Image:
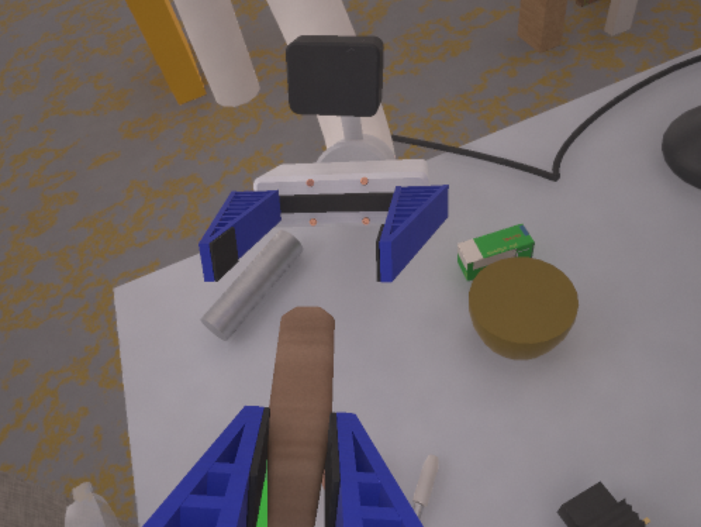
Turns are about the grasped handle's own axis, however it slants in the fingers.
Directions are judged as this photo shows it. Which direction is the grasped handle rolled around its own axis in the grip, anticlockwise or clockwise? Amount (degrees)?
6° anticlockwise

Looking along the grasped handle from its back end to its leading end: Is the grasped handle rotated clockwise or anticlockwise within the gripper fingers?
anticlockwise

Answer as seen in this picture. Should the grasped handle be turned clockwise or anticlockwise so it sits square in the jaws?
clockwise
